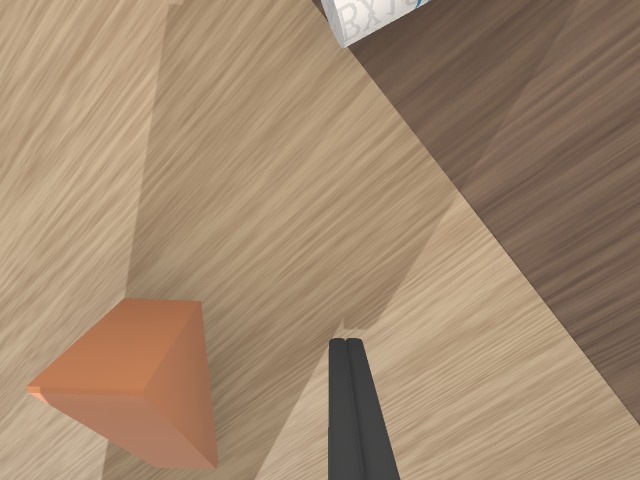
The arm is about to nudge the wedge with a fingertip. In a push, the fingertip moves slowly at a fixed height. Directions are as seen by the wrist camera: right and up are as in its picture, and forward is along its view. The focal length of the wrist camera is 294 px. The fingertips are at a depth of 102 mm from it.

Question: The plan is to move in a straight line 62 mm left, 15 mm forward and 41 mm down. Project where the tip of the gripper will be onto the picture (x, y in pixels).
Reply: (186, 438)

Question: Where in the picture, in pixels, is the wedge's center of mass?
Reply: (157, 395)

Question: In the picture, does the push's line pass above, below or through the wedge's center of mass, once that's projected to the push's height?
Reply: Below it

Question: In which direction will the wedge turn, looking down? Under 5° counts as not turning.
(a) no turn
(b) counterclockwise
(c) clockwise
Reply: c

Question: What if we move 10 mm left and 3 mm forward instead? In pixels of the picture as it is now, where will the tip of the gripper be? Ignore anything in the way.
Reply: (316, 347)

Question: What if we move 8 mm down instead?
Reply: (344, 372)
